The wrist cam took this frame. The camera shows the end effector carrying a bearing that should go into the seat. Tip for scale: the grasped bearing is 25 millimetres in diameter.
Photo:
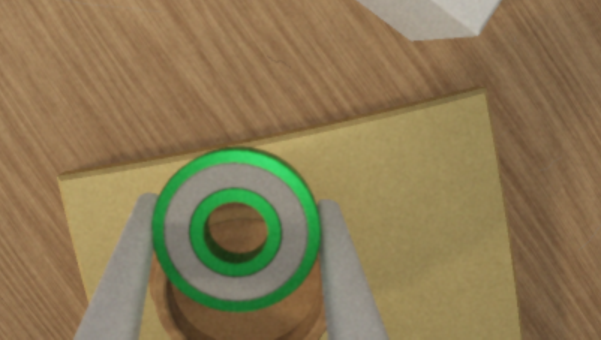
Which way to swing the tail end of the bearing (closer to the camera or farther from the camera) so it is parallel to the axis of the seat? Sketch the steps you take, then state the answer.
If it were straight, the bearing would be seen about 15° from end-on
It's seen about 11° from end-on
Its tail end leans 15 - 11 = 4° closer to the camera, so its leading end points farther from the camera
=> Farther
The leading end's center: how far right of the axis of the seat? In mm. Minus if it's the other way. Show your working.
Leading end at (239, 223), seat at (245, 294)
Gap along the axis ≈ 1.5 mm
Pushed straight in, it lands at (239, 221)
Its miss has a component of 6.4 px left
Scale that way ≈ 6.24 px/mm
Offset = 6.4 / 6.24 = 1.0 mm
=> -1.0
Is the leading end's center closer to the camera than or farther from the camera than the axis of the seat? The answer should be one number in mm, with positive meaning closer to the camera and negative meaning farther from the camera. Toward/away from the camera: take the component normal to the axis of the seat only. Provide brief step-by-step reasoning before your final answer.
Leading end at (239, 223), seat at (245, 294)
Gap along the axis ≈ 1.5 mm
Pushed straight in, it lands at (239, 221)
Its miss has a component of 73.4 px closer to the camera
Scale that way ≈ 5.76 px/mm
Offset = 73.4 / 5.76 = 12.7 mm
=> 12.7
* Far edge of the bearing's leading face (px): (238, 298)
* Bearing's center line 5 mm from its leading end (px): (236, 229)
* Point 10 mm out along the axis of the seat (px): (245, 318)
